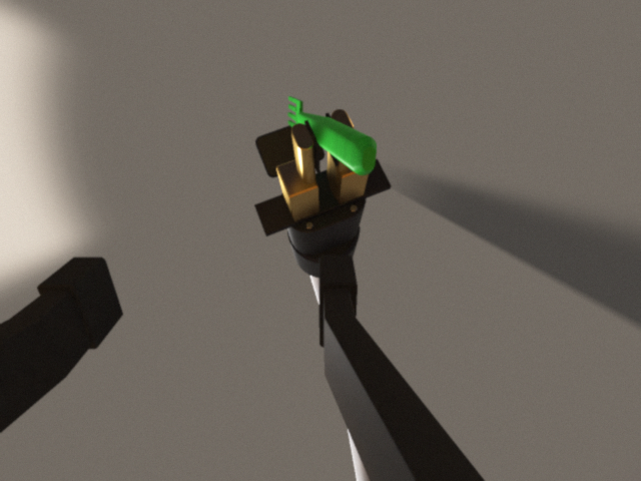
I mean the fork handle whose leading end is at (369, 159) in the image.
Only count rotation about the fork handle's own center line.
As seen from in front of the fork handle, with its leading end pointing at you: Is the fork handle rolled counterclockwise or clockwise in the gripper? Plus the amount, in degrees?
clockwise, 20°
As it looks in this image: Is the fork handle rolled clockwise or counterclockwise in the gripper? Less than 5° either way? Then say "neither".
clockwise
